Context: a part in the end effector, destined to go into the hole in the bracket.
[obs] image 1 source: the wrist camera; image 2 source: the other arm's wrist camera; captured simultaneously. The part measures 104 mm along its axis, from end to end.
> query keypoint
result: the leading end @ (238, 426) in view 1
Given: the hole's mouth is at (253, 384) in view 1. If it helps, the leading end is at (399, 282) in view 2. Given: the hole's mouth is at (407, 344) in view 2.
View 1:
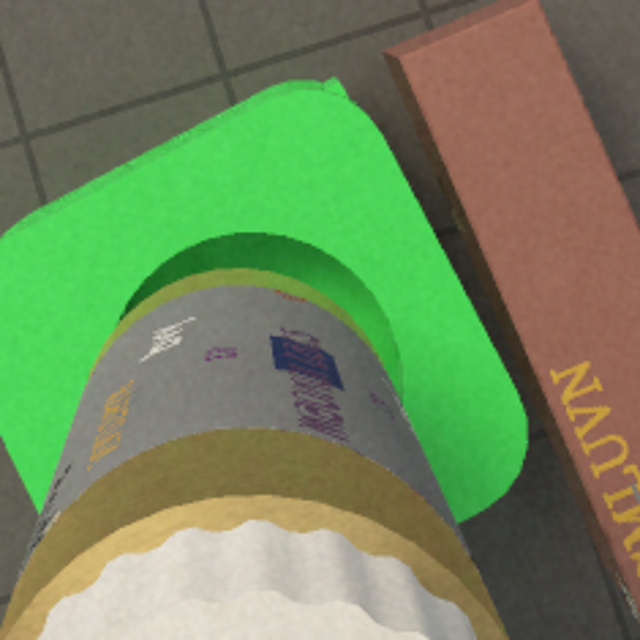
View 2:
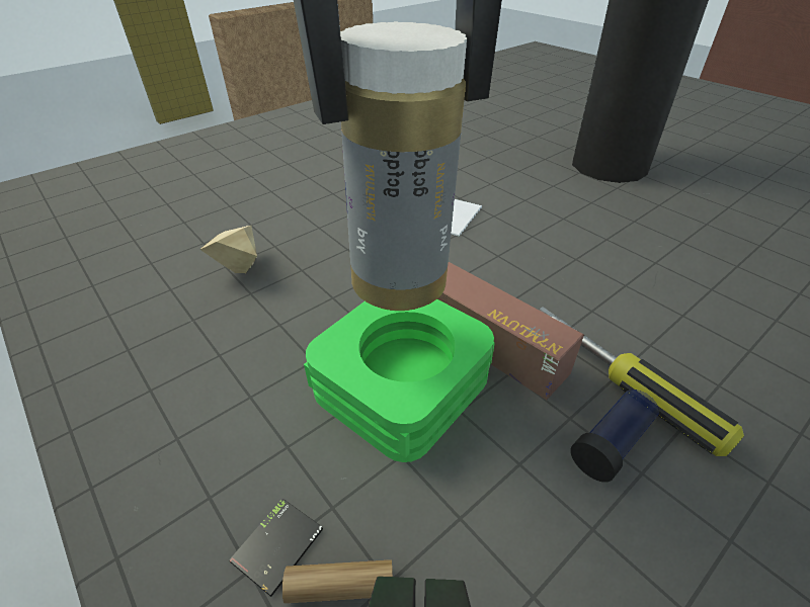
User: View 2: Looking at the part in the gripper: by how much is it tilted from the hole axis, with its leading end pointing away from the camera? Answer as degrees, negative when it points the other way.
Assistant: -1
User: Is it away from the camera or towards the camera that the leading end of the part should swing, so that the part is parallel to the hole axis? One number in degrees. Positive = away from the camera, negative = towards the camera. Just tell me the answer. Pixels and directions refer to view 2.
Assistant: 1
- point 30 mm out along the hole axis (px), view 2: (406, 301)
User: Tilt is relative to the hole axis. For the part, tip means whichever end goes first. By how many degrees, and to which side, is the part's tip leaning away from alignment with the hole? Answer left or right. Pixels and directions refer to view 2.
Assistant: 2 degrees, left
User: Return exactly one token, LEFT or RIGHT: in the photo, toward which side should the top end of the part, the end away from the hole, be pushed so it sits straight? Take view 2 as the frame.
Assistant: LEFT
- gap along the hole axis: 38 mm
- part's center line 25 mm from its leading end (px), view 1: (241, 490)
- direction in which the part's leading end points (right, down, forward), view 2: [-0.02, 0.75, 0.66]
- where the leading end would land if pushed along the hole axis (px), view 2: (400, 339)
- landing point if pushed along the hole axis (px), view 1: (241, 356)
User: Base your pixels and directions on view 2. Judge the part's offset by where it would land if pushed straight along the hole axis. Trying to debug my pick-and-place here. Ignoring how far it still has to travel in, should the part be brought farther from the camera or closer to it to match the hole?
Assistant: Closer
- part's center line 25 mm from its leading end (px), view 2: (399, 238)
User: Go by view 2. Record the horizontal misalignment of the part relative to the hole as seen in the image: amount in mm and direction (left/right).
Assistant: 4 mm left
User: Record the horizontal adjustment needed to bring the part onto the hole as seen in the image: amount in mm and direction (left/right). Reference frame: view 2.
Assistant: 4 mm right
